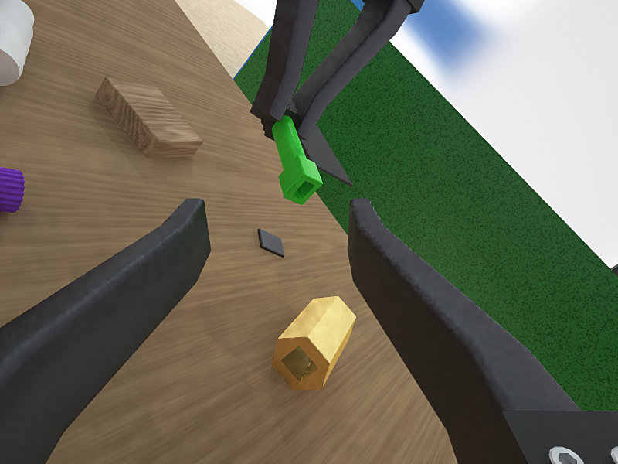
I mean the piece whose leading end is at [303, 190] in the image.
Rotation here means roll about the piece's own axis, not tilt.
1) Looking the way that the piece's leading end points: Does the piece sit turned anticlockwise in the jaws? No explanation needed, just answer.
no

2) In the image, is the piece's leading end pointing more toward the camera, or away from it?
toward
